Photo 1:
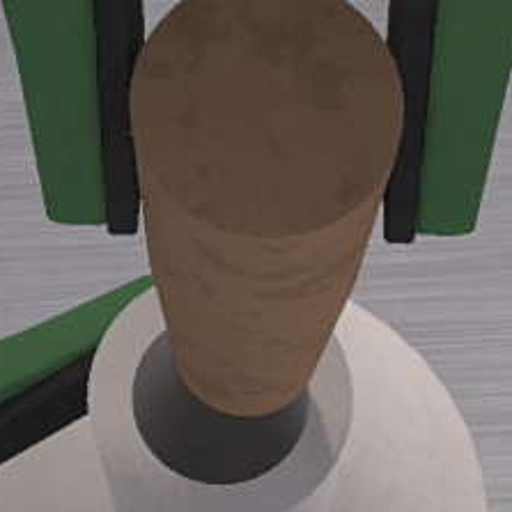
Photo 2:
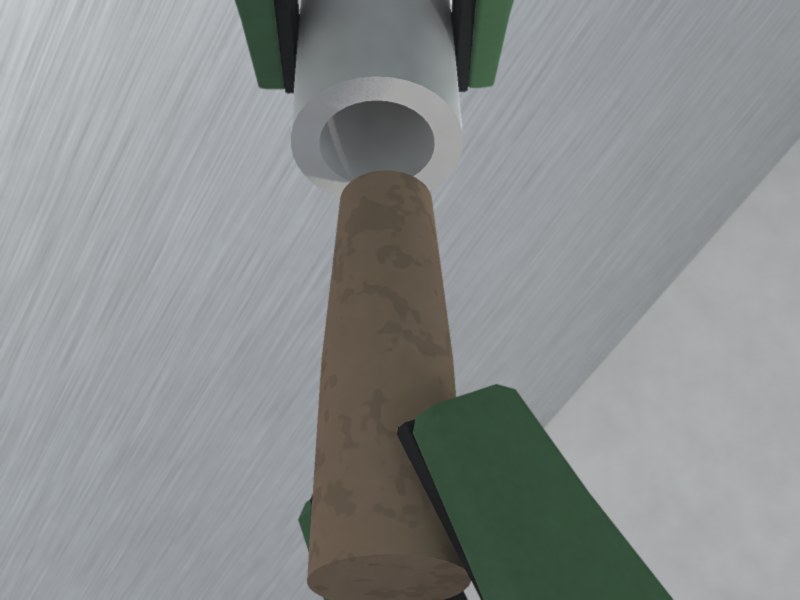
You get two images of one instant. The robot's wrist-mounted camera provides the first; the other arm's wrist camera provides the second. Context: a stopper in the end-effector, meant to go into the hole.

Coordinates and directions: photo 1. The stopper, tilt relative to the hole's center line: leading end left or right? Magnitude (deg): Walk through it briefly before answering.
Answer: Leading end at (246,344)
30 mm back along its center line: (260,186)
If it were straight, that would be at (250,187)
The difference has a component of 9.6 px right
At about 18.73 px/mm, that's 9.6 / 18.73 = 0.5 mm
Its tail end leans asin(0.5 / 30) = 1° that way, so its leading end points left
Answer: left, 1°

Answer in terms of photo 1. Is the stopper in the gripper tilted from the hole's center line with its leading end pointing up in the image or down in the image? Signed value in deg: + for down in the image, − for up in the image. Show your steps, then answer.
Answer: Leading end at (246,344)
30 mm back along its center line: (260,186)
If it were straight, that would be at (250,187)
The difference has a component of 0.7 px up in the image
At about 18.09 px/mm, that's 0.7 / 18.09 = 0.0 mm
Its tail end leans asin(0.0 / 30) = 0° that way
Answer: 0

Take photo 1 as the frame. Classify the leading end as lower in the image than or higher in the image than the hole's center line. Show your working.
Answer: Leading end at (246,344), hole at (220,397)
Gap along the axis ≈ 6.1 mm
Pushed straight in, it lands at (245,368)
Its miss has a component of 29.0 px up in the image
Scale that way ≈ 13.71 px/mm
Offset = 29.0 / 13.71 = 2.1 mm
Answer: higher
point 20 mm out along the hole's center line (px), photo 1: (219,314)
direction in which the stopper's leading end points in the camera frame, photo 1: [-0.07, 0.11, 0.99]
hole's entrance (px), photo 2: (377,145)
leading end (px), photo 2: (386,202)
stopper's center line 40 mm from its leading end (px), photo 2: (389,571)
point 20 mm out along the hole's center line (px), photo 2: (378,290)
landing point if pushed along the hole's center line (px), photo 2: (385,162)

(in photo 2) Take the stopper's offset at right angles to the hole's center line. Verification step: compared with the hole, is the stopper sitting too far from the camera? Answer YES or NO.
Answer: YES

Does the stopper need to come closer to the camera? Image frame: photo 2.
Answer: Yes.

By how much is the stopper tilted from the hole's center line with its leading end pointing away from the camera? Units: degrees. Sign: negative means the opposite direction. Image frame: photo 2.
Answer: -1
